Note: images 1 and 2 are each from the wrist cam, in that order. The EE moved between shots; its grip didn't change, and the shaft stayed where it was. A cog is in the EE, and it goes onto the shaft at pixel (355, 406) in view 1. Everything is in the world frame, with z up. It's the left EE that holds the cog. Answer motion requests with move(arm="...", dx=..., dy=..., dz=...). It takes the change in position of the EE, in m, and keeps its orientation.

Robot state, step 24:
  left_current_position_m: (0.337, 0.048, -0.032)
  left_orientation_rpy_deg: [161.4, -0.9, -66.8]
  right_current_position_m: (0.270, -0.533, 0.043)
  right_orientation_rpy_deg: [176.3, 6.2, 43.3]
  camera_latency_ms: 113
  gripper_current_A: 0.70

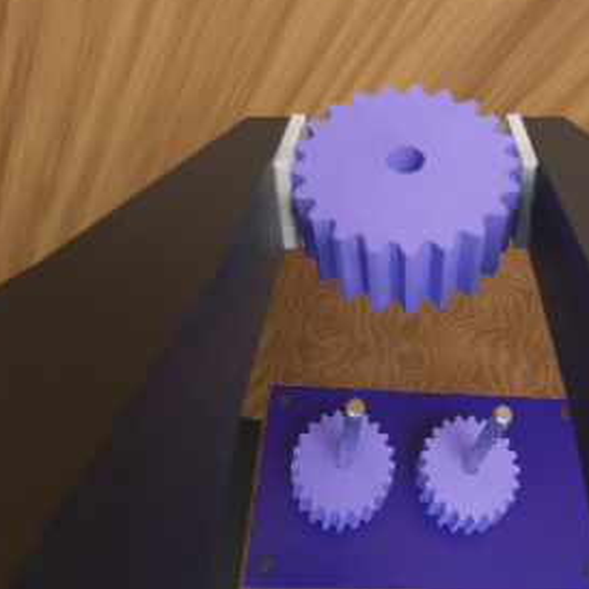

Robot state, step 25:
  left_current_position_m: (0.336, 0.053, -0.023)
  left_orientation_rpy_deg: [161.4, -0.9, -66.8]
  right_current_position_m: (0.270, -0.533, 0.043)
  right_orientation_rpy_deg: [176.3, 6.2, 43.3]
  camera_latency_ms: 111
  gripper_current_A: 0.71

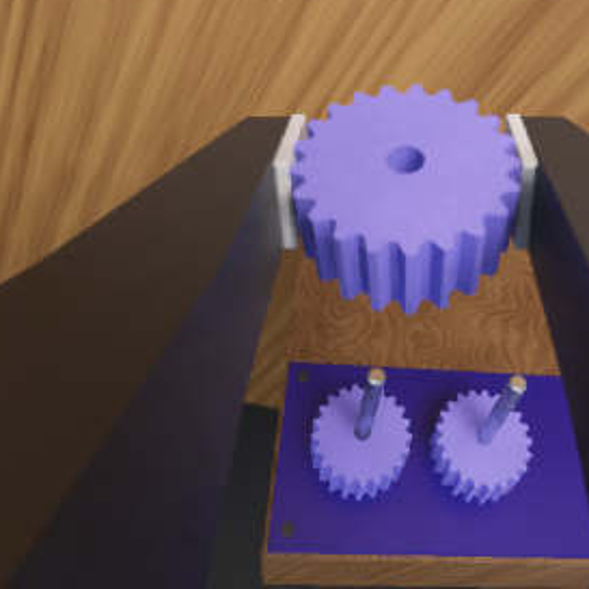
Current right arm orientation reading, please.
[176.3, 6.2, 43.3]
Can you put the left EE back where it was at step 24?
move(arm="left", dx=0.001, dy=-0.005, dz=-0.009)
